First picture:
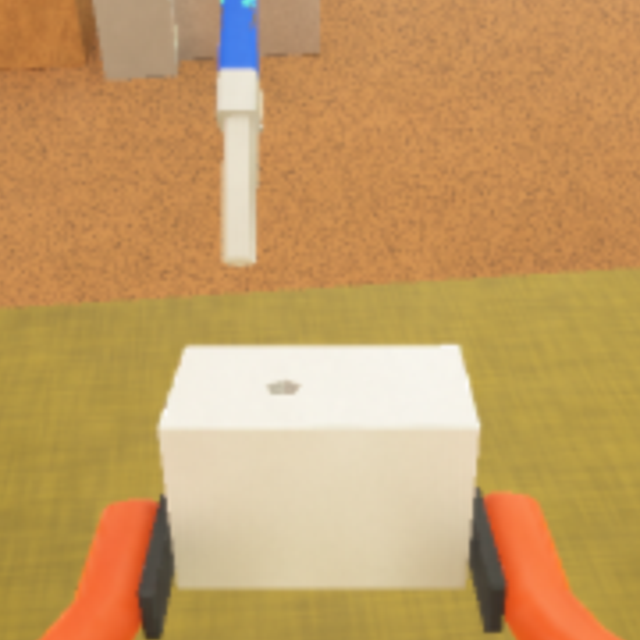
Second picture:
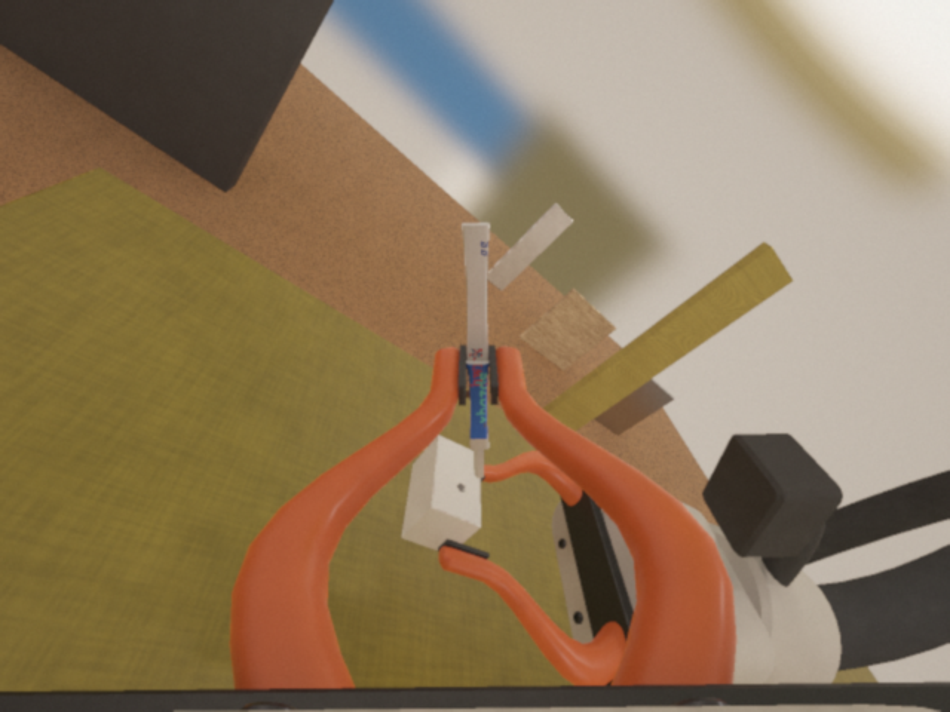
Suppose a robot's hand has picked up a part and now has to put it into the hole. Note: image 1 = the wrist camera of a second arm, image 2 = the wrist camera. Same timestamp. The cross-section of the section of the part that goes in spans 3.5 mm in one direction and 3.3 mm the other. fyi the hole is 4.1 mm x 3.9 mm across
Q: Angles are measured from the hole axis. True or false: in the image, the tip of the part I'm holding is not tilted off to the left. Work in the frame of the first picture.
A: False

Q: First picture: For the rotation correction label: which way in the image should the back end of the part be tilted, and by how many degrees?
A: Left, 3°

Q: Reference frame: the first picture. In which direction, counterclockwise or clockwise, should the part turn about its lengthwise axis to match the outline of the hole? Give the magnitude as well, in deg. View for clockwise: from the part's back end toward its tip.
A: Hard to tell from this view: probably between 14 degrees clockwise and 26 degrees counterclockwise. I'd look again from closer, or from another side.

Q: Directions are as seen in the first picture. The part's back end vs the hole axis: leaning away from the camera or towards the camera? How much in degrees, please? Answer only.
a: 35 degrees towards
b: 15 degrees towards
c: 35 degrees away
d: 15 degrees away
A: c

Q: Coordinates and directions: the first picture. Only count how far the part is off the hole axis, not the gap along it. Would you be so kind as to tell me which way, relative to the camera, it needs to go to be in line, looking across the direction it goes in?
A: Toward the camera

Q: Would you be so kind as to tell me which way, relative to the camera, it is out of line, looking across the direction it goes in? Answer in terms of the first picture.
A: Away from the camera
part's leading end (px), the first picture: (239, 261)
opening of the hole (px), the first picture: (283, 387)
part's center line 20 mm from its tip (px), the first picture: (239, 66)
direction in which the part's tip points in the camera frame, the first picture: [0.00, 1.00, -0.03]
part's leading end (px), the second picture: (479, 474)
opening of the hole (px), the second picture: (461, 487)
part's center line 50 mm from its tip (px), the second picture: (477, 347)
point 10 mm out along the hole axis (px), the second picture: (477, 472)
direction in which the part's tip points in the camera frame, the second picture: [0.02, 0.83, 0.56]
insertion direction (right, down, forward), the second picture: [-0.56, 0.69, 0.47]
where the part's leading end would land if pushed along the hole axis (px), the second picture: (457, 496)
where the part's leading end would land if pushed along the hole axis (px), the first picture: (246, 382)
